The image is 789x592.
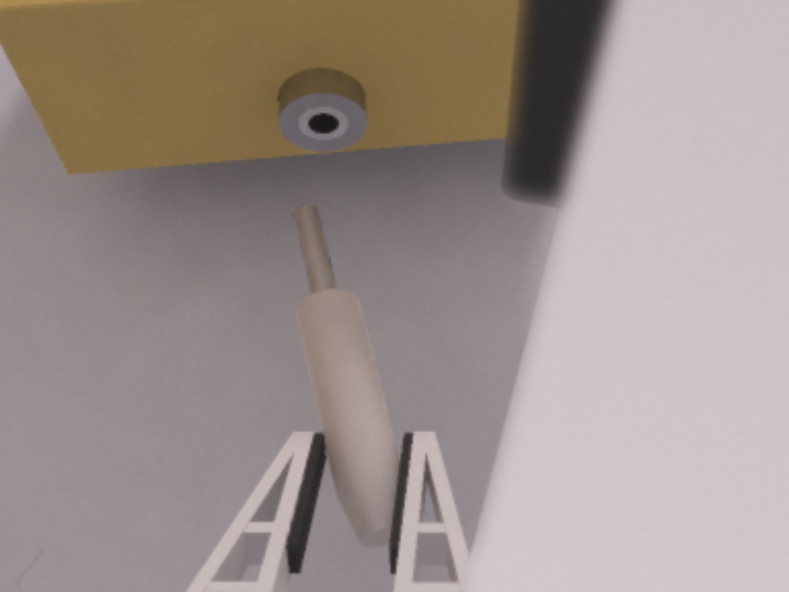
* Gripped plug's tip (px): [305, 210]
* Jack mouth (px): [323, 123]
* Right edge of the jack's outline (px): [339, 123]
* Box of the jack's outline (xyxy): [307, 113, 339, 133]
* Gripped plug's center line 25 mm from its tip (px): [337, 347]
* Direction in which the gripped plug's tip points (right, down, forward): [-0.26, -0.87, 0.43]
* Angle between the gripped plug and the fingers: 34°
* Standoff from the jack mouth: 11.6 mm
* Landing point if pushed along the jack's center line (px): [302, 149]
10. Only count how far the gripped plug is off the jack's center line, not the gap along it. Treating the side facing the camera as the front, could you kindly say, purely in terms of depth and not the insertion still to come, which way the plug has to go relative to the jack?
Toward the front
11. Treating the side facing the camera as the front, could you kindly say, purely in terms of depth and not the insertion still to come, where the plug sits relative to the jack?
Behind it
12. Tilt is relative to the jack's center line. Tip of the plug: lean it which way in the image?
Right
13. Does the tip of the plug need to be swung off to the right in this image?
Yes.
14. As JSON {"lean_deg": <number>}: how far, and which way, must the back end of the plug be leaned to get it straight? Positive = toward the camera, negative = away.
{"lean_deg": -2}
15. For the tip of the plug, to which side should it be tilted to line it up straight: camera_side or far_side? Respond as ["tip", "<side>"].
["tip", "camera_side"]
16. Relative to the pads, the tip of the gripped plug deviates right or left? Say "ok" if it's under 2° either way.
Left
